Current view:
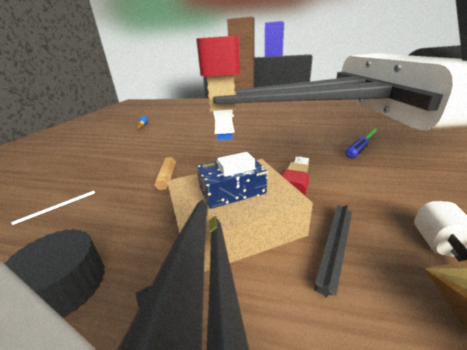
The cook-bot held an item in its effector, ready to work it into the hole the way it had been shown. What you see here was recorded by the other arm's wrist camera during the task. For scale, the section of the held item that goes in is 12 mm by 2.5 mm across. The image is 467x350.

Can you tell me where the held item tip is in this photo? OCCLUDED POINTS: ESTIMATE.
(225, 138)

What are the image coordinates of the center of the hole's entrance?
(235, 158)

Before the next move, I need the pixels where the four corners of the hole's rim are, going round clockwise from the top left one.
(227, 159), (243, 156), (244, 158), (228, 161)

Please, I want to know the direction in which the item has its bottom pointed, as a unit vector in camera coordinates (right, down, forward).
[0.06, 0.87, 0.49]

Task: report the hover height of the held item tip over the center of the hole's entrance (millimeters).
6.9 mm

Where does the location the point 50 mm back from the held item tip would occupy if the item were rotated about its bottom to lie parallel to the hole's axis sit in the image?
(219, 73)

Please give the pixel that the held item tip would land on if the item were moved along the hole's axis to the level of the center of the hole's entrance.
(225, 146)

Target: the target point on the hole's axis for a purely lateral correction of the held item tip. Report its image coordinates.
(235, 150)

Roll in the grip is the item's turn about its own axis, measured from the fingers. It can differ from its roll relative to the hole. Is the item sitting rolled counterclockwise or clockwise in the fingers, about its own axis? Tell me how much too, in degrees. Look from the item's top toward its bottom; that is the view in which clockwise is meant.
Hard to tell from this view: probably between 15° clockwise and 17° counterclockwise. A closer look or another angle would help.

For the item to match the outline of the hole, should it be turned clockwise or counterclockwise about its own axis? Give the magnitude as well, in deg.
Unclear from this view: probably between 6° counterclockwise and 38° counterclockwise. I'd look again from closer, or from another side.

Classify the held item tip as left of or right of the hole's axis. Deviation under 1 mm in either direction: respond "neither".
Left

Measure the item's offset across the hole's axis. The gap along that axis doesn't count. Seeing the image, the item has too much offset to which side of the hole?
The left

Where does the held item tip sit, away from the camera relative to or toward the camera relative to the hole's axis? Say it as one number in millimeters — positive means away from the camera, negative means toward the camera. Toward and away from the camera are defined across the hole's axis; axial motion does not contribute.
24.2

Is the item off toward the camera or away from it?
away
